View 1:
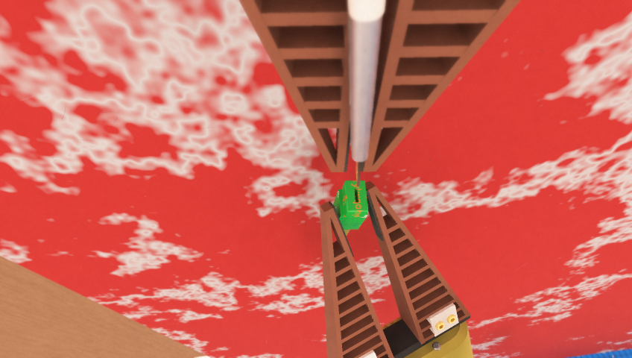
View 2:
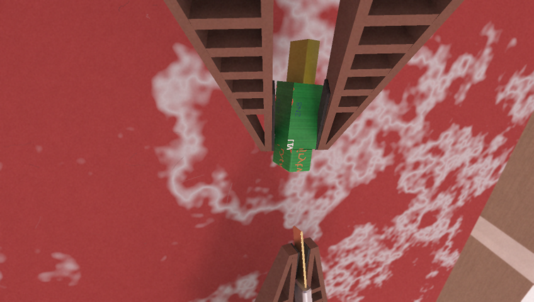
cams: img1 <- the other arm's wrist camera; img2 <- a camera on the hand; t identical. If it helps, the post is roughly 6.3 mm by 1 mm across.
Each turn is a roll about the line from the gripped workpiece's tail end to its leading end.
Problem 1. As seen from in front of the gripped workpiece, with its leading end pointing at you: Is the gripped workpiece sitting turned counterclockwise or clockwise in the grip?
Clockwise

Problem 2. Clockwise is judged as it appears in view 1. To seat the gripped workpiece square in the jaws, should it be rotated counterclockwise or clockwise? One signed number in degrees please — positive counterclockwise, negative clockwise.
24.5

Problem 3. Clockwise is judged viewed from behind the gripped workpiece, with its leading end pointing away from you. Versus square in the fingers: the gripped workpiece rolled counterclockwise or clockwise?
Counterclockwise

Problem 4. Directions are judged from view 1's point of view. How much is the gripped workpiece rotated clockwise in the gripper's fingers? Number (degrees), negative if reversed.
24.5
